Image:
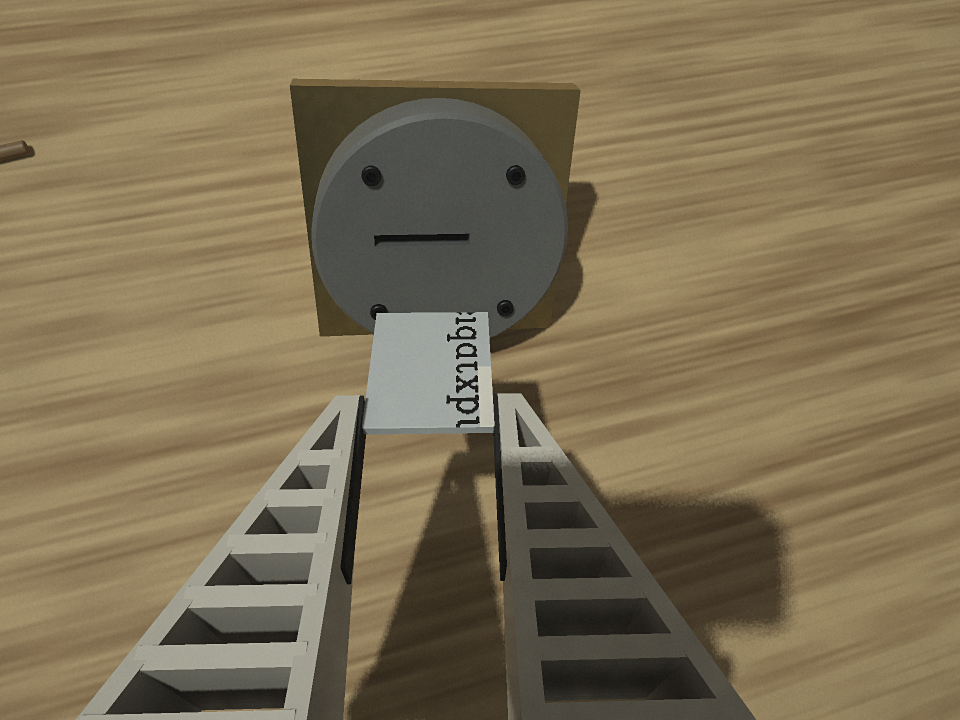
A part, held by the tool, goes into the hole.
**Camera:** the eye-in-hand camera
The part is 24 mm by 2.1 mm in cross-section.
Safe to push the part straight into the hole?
No. Swing the part's tail end 7.0° right and 8.4° towards the camera, pivoting on its leading end. Twist it 2.5° clockwise, as seen from its tail end. Then slide it straight in.
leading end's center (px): [432, 315]
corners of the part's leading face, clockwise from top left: [376, 312], [487, 311], [487, 318], [377, 319]
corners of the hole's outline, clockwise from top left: [374, 235], [469, 233], [469, 244], [374, 246]
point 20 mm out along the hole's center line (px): [428, 276]
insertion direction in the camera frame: [-0.14, -0.58, 0.80]
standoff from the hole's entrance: 0.0375 m
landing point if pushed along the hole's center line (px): [421, 241]
